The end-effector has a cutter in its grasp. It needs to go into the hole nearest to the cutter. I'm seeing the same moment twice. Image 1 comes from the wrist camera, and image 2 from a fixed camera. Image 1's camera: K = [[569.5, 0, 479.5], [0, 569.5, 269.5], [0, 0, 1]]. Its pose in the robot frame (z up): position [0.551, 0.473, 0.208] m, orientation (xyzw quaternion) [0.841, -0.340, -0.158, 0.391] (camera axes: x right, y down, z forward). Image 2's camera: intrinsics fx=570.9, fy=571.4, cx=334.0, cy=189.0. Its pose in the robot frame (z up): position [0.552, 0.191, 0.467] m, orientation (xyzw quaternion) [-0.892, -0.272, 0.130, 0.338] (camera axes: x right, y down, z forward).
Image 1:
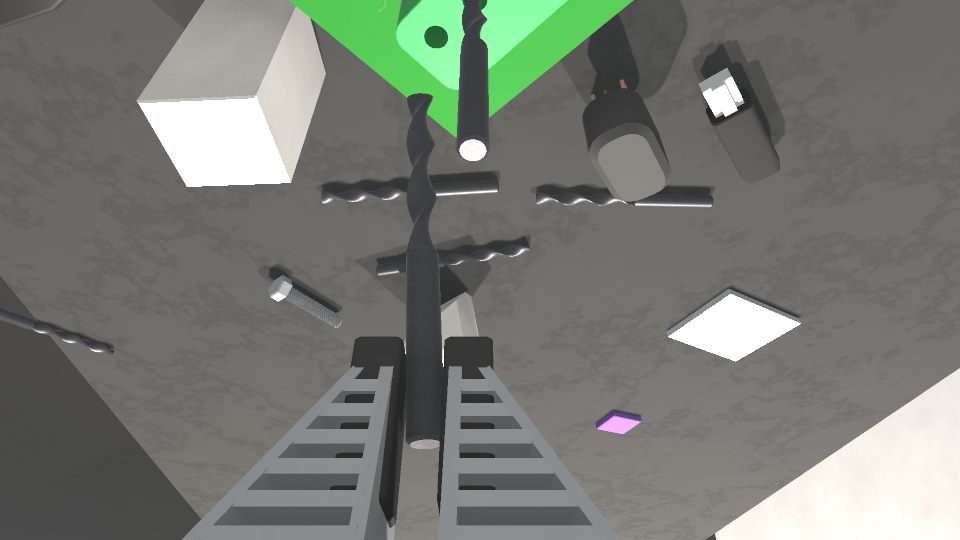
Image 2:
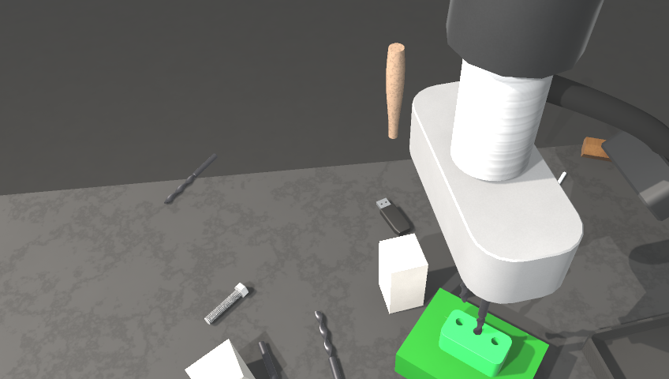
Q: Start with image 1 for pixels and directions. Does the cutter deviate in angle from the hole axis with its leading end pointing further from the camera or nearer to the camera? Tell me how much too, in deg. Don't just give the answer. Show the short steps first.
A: If it were straight, the cutter would be seen about 33° from end-on
It's seen about 39° from end-on
Its tail end leans 39 - 33 = 6° further from the camera, so its leading end points nearer to the camera
So: 6° nearer
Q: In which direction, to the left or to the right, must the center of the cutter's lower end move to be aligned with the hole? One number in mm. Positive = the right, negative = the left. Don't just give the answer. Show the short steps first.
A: Leading end at (420, 98), hole at (436, 37)
Gap along the axis ≈ 30.0 mm
Pushed straight in, it lands at (427, 37)
Its miss has a component of 8.8 px to the left
Scale that way ≈ 3.6 px/mm
Offset = 8.8 / 3.6 = 2.4 mm
So: 2.4
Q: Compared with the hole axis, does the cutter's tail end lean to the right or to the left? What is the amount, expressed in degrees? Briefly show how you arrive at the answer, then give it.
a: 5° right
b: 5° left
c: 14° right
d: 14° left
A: Leading end at (420, 98)
50 mm back along its center line: (422, 266)
If it were straight, that would be at (402, 248)
The difference has a component of 22.6 px to the right
At about 5.2 px/mm, that's 22.6 / 5.2 = 4.3 mm
Its tail end leans asin(4.3 / 50) = 5° that way, so its leading end points to the left
So: a
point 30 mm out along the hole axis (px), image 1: (430, 98)
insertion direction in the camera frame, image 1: [0.00, -0.76, 0.65]
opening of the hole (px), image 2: (459, 321)
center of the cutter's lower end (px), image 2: (463, 299)
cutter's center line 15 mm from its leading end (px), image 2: (464, 290)
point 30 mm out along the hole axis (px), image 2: (464, 301)
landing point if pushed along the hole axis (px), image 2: (458, 319)
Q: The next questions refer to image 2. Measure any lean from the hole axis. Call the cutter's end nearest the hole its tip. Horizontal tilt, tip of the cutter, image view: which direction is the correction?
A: Left
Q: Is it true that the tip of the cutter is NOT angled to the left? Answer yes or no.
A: yes
